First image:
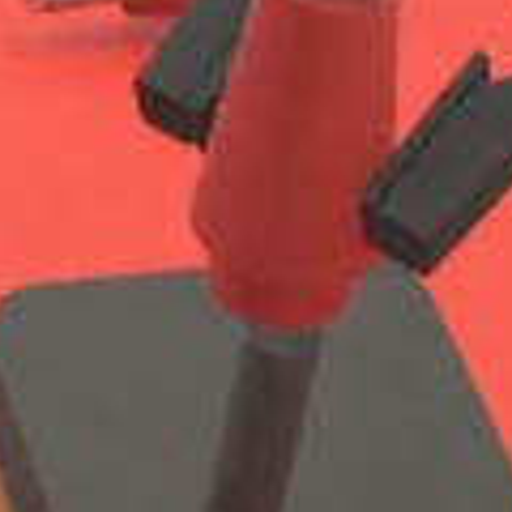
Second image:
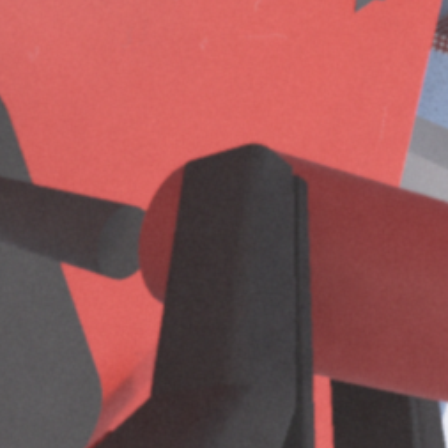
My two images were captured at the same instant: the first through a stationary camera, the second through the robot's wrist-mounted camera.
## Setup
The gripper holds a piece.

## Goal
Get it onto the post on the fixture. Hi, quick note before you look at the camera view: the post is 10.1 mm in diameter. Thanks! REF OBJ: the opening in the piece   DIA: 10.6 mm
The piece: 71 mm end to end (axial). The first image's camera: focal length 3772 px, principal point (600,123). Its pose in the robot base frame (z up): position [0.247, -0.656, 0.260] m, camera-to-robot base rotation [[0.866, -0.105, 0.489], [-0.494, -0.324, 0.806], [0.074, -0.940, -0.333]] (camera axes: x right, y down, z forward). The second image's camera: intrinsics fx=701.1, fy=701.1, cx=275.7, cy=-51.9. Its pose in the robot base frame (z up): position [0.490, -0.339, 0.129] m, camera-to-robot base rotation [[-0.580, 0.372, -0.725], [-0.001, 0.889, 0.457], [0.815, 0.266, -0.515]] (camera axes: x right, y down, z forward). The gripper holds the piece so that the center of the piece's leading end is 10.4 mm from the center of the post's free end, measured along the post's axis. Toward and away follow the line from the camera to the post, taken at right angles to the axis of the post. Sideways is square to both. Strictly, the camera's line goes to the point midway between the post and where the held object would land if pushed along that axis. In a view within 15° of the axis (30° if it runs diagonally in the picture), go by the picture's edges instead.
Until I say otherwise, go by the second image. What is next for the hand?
Swing the piece's rear end 3 degrees towards the camera, pivoting on its leading end. Move the piece 0.33 cm down in the image and 0.12 cm towards the camera. Then guide it straight on.
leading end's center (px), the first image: (279,281)
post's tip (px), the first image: (284,330)
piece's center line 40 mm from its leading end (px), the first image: (324,28)
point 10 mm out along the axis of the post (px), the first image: (298,273)
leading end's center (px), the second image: (188,231)
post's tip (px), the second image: (126,242)
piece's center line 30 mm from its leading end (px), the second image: (383,281)
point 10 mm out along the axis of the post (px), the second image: (174,255)
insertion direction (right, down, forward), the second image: [-0.78, 0.09, 0.62]
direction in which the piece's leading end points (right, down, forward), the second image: [-0.80, 0.06, 0.60]
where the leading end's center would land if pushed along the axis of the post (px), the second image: (139,219)
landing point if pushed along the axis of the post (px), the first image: (265,341)

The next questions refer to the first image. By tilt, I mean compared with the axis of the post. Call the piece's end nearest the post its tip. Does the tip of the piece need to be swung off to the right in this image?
No.

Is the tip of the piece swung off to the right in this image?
Yes.
